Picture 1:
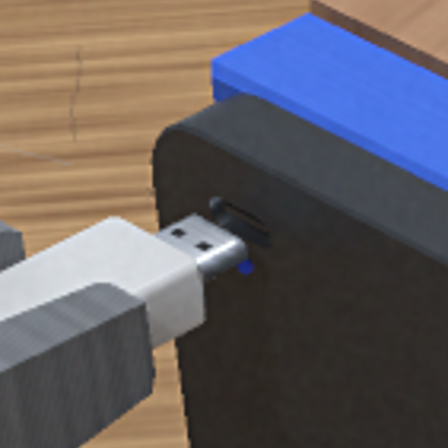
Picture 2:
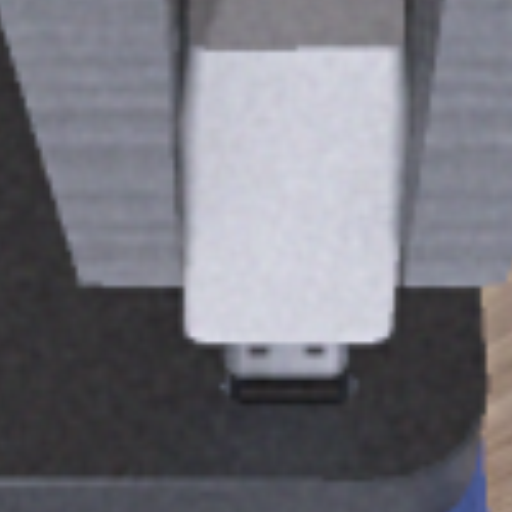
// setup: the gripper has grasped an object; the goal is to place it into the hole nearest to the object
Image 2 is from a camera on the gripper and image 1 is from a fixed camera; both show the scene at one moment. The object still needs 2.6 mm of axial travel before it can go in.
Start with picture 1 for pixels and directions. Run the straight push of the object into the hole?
Yes. It's lined up and straight, so push it straight in.
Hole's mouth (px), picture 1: (240, 222)
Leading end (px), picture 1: (220, 236)
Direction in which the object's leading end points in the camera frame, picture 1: [0.66, -0.39, 0.64]
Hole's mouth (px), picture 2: (289, 385)
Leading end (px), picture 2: (285, 362)
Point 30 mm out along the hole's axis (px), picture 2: (300, 93)
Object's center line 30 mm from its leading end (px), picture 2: (294, 60)
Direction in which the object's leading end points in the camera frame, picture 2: [0.03, 0.56, 0.83]
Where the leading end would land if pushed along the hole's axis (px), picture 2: (284, 384)
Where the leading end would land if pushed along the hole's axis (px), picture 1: (243, 225)
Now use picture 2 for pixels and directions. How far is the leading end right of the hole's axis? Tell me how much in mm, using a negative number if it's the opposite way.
-0.3
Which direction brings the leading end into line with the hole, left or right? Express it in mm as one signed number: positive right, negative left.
0.3
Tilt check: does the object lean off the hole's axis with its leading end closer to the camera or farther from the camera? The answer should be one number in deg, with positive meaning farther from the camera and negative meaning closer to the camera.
0
